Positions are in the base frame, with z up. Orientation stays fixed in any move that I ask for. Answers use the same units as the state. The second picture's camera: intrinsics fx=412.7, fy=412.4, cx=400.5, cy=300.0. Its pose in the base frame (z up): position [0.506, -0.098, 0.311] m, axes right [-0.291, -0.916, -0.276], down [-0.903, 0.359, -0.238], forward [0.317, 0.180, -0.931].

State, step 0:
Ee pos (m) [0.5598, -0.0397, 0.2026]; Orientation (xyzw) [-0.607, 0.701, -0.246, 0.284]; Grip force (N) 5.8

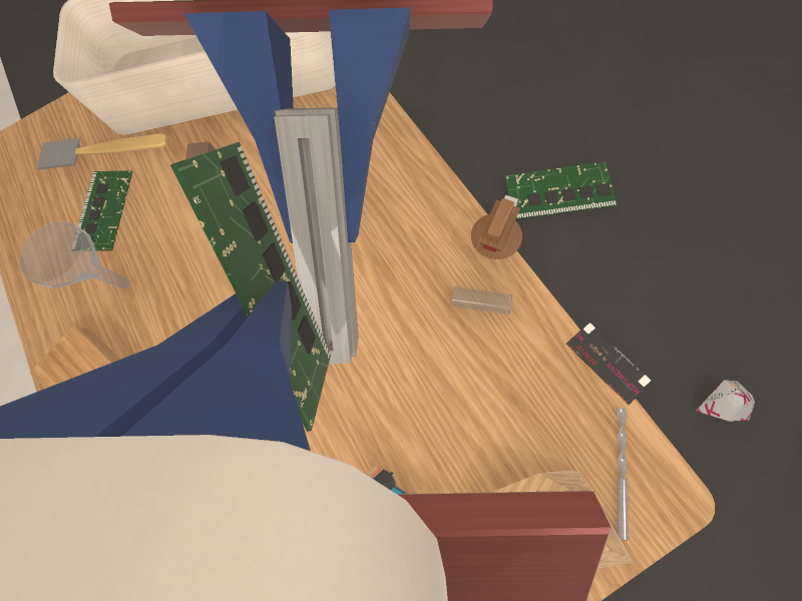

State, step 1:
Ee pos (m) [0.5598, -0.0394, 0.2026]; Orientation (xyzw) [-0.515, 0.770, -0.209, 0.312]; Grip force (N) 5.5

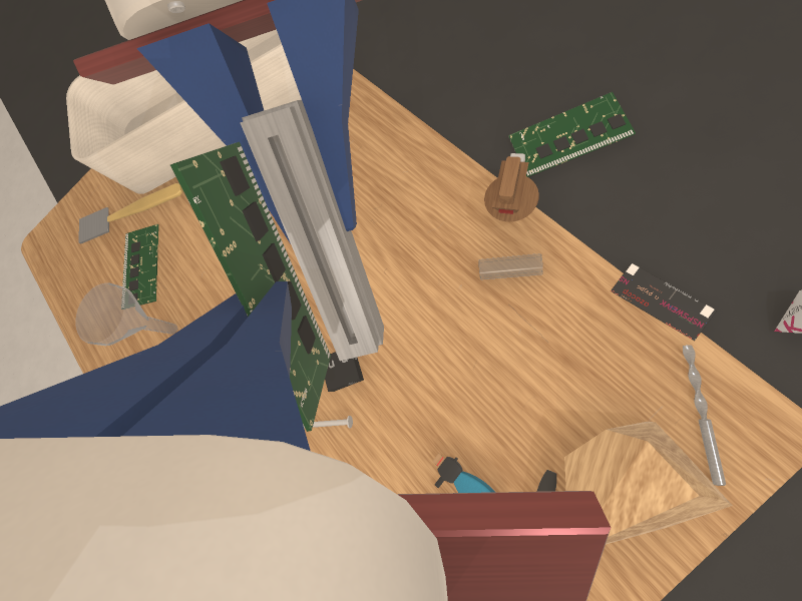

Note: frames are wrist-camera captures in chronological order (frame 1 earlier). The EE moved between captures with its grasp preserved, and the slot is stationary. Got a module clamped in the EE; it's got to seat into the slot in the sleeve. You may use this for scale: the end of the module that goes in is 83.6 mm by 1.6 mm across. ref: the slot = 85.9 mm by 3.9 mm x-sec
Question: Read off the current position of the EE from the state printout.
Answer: [0.5598, -0.0394, 0.2026]

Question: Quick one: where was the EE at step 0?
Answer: [0.5598, -0.0397, 0.2026]

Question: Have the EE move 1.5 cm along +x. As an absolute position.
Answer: [0.5748, -0.0394, 0.2026]
